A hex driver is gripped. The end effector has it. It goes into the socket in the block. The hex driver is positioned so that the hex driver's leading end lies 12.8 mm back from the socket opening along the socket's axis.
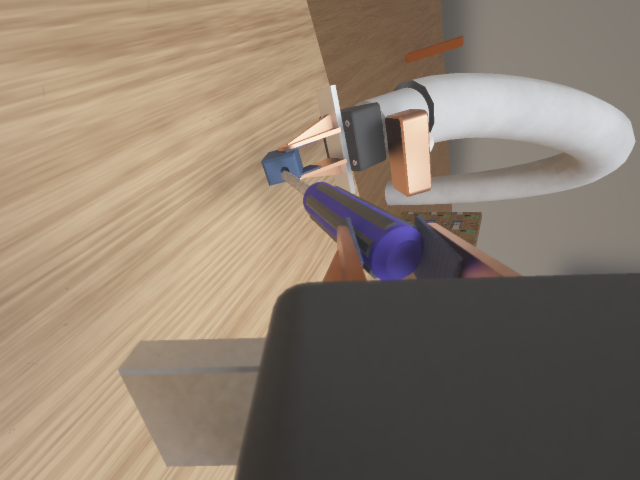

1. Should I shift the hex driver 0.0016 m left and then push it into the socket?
No. Tilt the hex driver's back end 19° left and 4° toward the bottom of the picture, pivoting on its tip. Twist it 8° counterclockwise, as seen from its back end. Then make that move, and slide it straight in.
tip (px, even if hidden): [285, 175]
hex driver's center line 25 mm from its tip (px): [294, 181]
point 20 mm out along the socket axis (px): [282, 178]
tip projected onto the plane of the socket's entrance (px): [286, 170]
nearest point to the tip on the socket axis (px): [283, 175]
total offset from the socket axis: 0.0016 m
